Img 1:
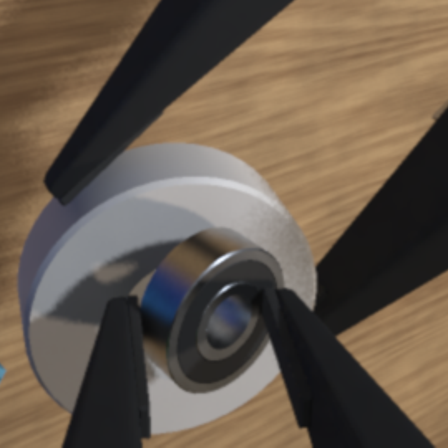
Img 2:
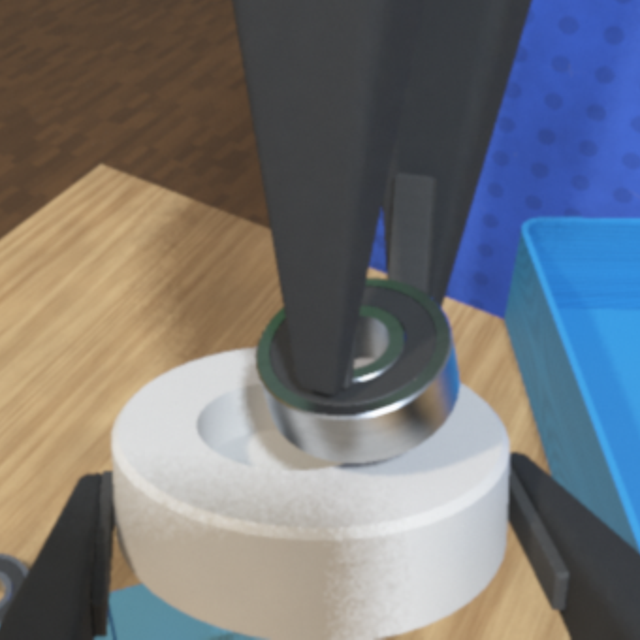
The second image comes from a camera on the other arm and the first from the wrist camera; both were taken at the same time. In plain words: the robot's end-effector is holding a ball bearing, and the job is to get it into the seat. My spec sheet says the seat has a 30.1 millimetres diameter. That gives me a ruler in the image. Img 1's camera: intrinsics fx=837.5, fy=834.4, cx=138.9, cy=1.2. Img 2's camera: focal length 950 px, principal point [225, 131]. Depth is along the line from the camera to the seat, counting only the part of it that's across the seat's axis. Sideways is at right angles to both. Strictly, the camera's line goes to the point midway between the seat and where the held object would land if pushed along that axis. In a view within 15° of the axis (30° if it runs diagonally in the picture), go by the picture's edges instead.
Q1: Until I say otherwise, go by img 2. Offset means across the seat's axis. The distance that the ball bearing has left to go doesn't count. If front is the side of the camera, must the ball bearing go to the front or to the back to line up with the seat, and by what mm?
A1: To the back, 5.5 mm.
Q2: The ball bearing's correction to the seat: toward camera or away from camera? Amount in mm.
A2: Away from camera, 5.5 mm.
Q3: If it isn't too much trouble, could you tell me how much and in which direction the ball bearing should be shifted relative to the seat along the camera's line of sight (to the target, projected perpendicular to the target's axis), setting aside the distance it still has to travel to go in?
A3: 5.5 mm away from the camera
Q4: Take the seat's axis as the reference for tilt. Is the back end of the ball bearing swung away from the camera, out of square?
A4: No
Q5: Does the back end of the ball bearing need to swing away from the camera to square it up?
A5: Yes
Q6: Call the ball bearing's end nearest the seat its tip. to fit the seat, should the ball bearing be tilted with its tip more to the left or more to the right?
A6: left
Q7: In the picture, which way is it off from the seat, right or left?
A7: right
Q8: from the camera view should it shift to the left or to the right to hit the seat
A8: to the left
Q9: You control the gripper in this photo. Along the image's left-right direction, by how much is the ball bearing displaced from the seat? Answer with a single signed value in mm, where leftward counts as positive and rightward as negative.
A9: -11.2 mm
